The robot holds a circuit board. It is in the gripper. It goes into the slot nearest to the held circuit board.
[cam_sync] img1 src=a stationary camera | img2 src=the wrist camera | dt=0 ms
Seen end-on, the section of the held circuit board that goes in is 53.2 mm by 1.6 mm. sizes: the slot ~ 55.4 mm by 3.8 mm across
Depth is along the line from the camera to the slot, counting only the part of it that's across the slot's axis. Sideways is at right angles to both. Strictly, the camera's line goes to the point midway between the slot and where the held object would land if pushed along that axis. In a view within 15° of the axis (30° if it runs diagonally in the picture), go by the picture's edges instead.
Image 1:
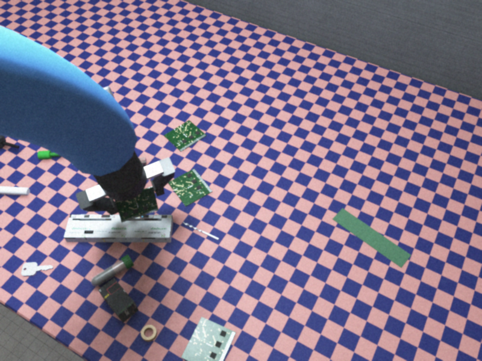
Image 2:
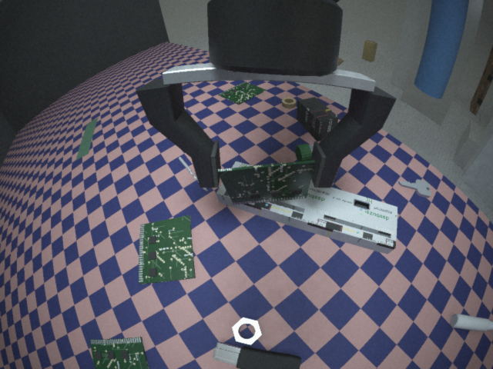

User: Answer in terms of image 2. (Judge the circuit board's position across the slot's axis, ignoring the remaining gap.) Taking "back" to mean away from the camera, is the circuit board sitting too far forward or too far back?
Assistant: too far forward

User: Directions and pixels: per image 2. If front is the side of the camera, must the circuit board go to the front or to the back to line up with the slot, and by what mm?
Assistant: To the back, 3.5 mm.

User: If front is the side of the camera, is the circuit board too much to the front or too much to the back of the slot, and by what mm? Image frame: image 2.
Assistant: Too much to the front, 3.5 mm.

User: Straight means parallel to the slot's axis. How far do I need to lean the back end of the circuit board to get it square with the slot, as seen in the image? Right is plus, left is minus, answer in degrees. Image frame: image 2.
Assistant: 2°

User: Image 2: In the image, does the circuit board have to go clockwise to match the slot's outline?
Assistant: Yes.

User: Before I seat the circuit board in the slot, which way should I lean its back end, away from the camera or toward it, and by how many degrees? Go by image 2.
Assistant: Away from the camera, by 10 degrees.

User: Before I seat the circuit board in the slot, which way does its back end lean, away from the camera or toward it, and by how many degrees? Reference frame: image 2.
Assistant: Toward the camera, by 10 degrees.

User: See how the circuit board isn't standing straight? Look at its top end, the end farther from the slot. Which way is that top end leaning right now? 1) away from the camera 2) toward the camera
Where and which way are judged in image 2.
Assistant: 2
